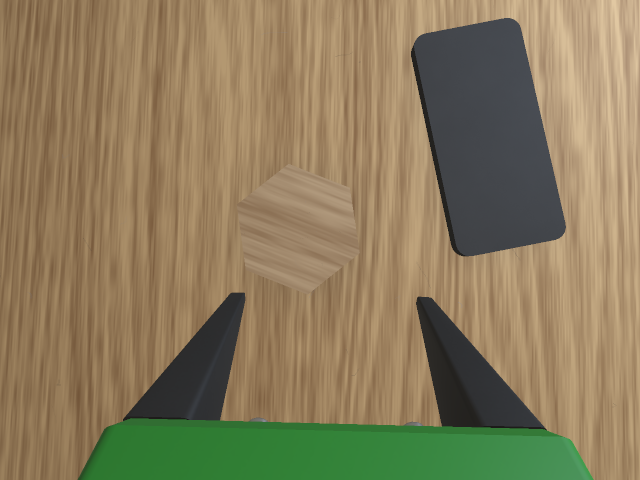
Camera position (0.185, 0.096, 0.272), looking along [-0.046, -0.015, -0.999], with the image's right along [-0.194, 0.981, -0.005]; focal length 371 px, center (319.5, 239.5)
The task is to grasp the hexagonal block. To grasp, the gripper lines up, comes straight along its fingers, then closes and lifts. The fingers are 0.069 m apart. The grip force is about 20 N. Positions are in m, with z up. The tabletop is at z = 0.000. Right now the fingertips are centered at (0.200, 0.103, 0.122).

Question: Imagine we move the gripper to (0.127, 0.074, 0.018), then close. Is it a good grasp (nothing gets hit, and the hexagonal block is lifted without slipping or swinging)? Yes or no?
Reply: No

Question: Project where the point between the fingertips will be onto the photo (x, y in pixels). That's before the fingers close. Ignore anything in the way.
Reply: (306, 169)
